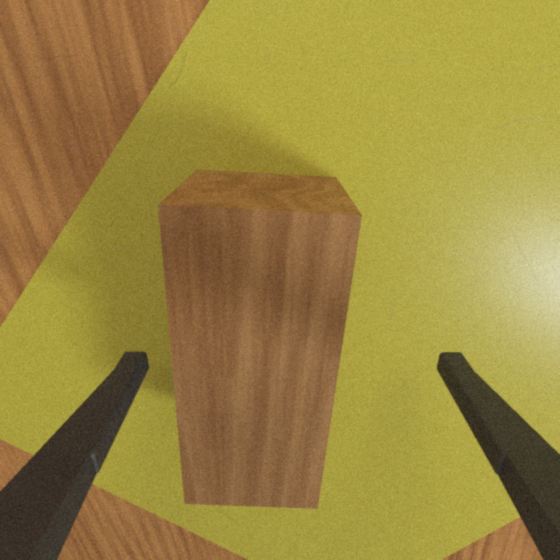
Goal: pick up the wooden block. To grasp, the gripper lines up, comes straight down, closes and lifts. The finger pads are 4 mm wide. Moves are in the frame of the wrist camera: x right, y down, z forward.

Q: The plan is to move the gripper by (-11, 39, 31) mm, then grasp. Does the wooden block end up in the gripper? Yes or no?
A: Yes

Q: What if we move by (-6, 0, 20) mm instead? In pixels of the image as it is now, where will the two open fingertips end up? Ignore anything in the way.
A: (149, 348) and (398, 349)

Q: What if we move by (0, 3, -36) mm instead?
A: (94, 404) and (502, 405)
